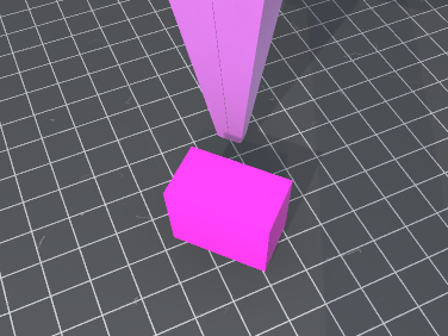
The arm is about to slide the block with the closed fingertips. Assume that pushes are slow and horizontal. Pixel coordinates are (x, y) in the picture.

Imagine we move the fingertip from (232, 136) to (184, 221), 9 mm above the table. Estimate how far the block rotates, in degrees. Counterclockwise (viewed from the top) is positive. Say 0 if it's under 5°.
48
